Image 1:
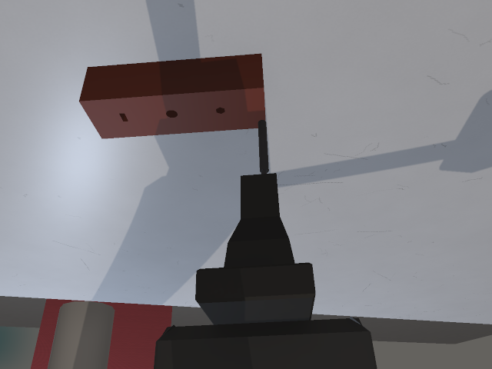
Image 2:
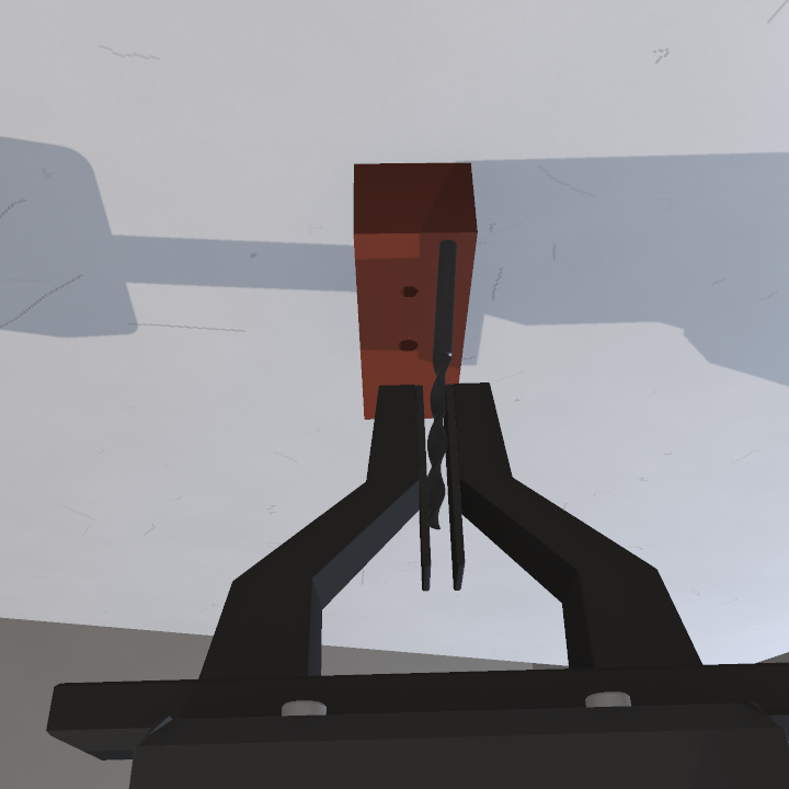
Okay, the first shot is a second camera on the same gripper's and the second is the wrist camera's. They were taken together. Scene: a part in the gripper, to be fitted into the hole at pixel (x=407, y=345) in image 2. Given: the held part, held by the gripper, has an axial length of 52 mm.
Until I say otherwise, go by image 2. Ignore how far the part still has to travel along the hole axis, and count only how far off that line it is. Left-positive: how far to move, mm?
8.6 mm
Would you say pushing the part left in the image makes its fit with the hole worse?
No
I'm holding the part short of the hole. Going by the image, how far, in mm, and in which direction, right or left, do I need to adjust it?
8.6 mm, left
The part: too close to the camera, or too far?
Too close
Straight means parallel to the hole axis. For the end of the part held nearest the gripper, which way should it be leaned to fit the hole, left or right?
right
